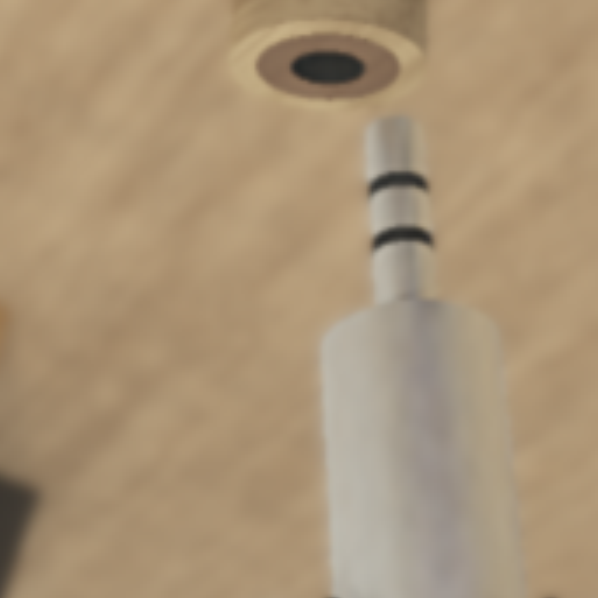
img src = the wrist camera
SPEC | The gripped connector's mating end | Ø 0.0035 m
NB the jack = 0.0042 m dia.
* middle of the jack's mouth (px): [328, 67]
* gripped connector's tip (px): [393, 124]
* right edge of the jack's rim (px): [366, 68]
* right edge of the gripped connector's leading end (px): [414, 123]
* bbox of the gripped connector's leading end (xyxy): [371, 112, 414, 136]
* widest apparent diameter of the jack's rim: 76 px
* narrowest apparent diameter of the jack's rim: 35 px
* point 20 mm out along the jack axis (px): [319, 418]
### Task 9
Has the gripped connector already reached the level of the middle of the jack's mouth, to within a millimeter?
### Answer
yes
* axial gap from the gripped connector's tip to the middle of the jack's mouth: 0 mm
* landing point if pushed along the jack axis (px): [393, 119]
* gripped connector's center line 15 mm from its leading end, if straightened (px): [390, 375]
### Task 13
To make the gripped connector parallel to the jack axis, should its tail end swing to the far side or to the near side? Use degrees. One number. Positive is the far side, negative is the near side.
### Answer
7
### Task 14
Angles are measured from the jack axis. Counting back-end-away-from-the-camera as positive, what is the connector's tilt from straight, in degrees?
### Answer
-7 degrees
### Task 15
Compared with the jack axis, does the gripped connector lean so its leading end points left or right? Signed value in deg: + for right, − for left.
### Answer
-4
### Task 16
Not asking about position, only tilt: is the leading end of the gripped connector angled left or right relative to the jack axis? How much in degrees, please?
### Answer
4° left
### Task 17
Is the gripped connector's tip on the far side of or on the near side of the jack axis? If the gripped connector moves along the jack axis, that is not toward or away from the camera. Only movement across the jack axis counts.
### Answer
far side
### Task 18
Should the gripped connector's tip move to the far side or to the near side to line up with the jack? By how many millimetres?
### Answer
6 mm to the near side
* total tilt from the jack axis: 8°
